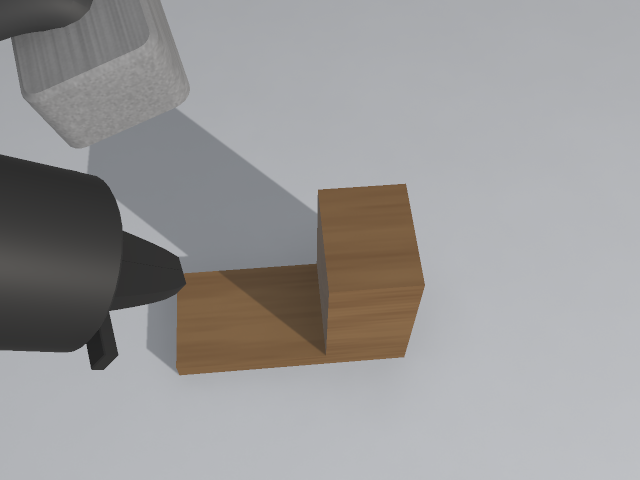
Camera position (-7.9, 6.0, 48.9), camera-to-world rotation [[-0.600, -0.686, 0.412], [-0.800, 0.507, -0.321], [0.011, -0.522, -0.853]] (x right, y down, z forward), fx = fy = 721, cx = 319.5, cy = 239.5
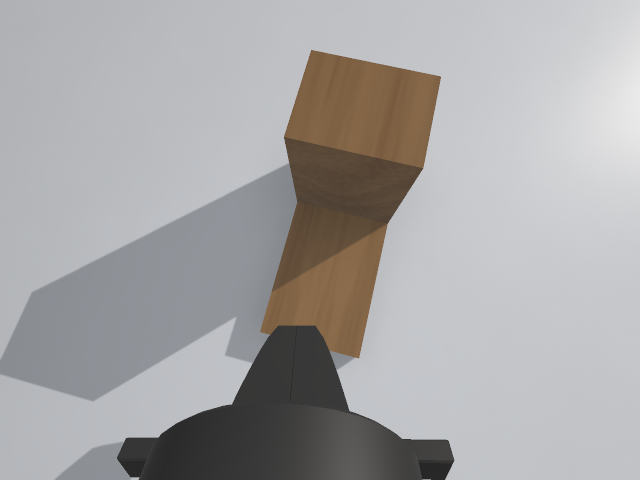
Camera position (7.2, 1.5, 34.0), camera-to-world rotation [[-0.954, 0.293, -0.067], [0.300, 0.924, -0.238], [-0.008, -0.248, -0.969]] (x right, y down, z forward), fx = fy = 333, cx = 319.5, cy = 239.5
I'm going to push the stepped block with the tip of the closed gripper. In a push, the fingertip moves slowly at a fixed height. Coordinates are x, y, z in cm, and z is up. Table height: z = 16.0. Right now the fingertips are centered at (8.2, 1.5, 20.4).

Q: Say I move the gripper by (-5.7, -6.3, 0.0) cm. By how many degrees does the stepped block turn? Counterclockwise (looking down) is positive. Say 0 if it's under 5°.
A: 16

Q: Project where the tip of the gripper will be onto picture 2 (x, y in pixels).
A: (379, 154)

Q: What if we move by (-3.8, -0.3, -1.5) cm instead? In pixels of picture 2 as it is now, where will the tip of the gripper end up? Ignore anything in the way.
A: (379, 298)

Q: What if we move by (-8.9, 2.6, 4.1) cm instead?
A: (620, 327)

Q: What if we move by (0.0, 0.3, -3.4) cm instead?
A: (303, 335)
